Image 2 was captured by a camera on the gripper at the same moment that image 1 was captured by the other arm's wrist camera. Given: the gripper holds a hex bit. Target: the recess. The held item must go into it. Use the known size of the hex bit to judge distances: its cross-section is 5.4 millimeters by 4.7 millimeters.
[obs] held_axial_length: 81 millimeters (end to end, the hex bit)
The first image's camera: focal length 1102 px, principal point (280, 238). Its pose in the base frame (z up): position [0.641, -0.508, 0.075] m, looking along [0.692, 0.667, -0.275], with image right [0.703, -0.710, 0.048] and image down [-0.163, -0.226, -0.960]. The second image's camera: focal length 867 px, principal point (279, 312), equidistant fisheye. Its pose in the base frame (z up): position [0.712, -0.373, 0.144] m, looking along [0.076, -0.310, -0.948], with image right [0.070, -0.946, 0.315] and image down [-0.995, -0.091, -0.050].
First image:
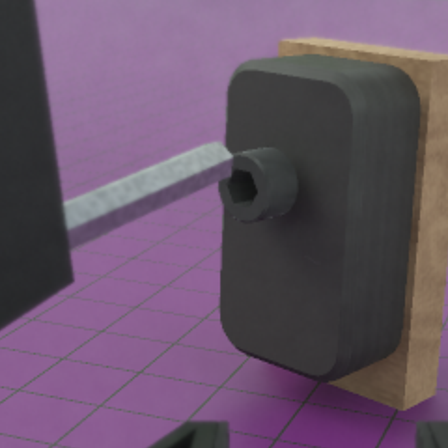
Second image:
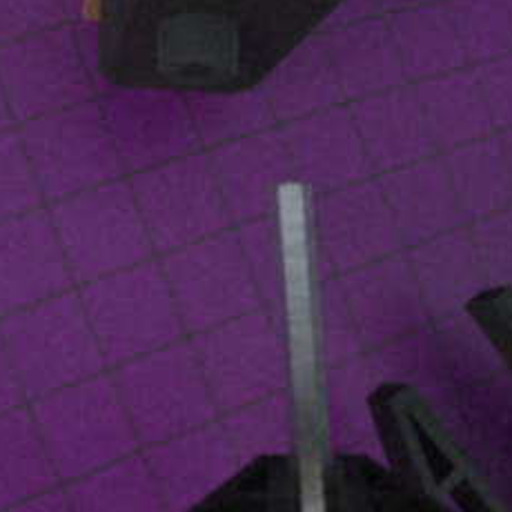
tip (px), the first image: (219, 159)
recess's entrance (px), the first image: (242, 188)
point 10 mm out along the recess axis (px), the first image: (194, 198)
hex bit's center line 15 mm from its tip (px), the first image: (143, 192)
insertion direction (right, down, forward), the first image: [0.65, -0.18, 0.74]
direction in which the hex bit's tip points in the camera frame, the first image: [0.56, -0.32, 0.77]
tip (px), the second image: (289, 182)
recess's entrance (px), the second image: (197, 72)
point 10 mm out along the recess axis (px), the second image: (195, 145)
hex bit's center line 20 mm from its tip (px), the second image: (301, 343)
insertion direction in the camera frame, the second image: [0.00, -1.00, 0.05]
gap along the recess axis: 16 mm
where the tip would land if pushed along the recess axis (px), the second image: (288, 60)
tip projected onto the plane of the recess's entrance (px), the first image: (297, 145)
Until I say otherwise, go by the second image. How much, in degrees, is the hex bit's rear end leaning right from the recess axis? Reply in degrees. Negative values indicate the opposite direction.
5
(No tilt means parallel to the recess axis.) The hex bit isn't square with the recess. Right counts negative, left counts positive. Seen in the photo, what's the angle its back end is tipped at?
-5°
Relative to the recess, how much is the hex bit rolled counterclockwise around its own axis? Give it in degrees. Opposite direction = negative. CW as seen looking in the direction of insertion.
18
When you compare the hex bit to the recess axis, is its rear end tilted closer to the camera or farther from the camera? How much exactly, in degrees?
8° farther
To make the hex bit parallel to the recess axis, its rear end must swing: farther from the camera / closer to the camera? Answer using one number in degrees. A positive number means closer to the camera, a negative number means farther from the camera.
8
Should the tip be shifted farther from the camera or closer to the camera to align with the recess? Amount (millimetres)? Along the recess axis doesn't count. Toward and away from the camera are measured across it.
5 mm farther
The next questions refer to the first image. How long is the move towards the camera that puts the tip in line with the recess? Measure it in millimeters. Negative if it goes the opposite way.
-12
